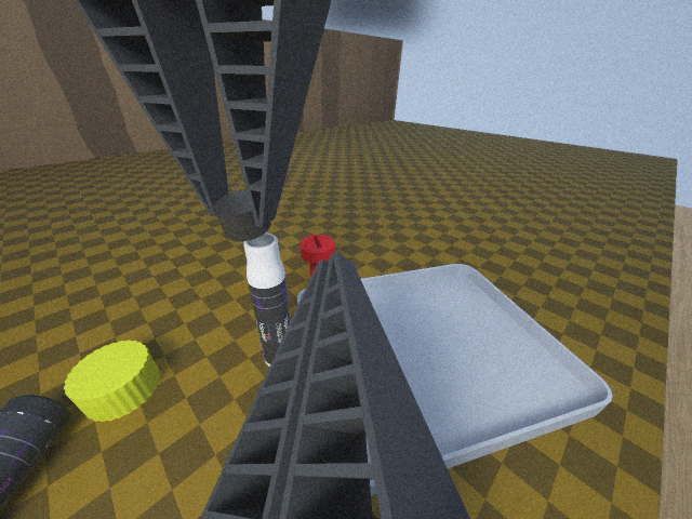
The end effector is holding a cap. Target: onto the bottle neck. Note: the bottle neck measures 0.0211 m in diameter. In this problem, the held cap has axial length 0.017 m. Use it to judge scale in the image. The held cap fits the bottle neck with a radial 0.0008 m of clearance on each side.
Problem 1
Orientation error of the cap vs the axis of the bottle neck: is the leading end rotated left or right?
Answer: right

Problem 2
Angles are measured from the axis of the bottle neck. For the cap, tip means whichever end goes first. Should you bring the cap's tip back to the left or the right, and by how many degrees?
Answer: The left, 8°

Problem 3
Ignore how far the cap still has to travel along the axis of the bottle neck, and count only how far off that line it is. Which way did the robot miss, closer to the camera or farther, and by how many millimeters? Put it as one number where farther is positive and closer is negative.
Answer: -9 mm

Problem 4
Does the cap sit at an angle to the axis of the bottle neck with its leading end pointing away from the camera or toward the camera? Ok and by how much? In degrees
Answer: 6° away

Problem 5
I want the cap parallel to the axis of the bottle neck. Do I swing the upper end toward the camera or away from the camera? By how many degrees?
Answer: 6° away
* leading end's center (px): (248, 227)
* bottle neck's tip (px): (260, 240)
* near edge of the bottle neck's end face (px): (262, 248)
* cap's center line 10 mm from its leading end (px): (242, 213)
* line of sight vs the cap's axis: 58°
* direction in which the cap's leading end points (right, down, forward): [0.07, 0.74, 0.67]
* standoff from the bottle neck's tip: 14 mm
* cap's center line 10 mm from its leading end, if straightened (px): (245, 211)
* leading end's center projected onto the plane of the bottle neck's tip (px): (252, 249)
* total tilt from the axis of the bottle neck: 10°
